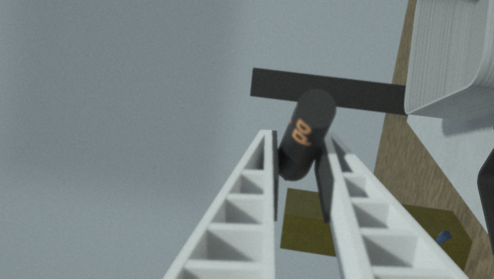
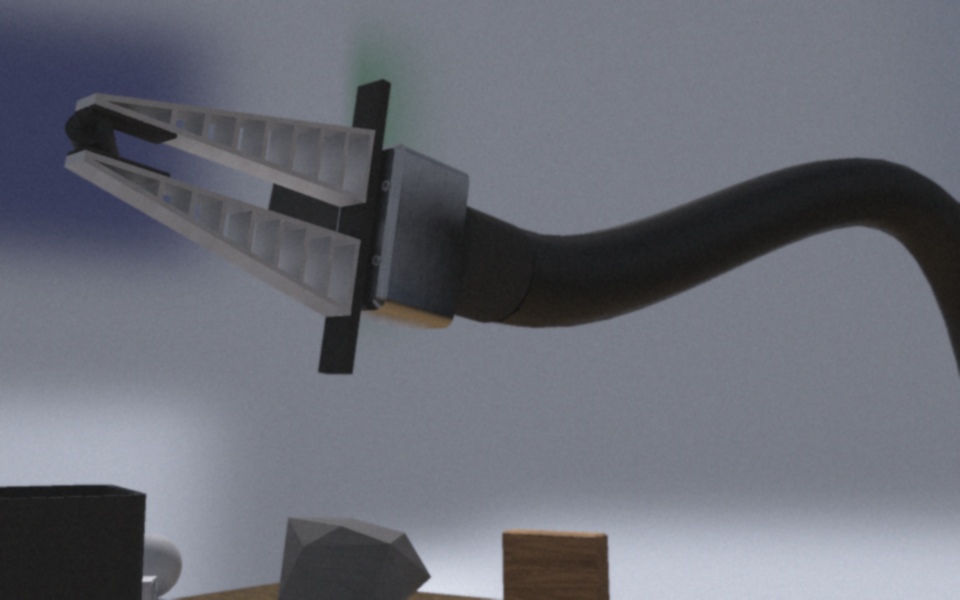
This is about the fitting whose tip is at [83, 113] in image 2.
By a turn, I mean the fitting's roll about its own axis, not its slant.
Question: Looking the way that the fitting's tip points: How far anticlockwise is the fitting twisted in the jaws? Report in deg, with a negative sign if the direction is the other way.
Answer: -16
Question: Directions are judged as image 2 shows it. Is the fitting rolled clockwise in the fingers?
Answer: No
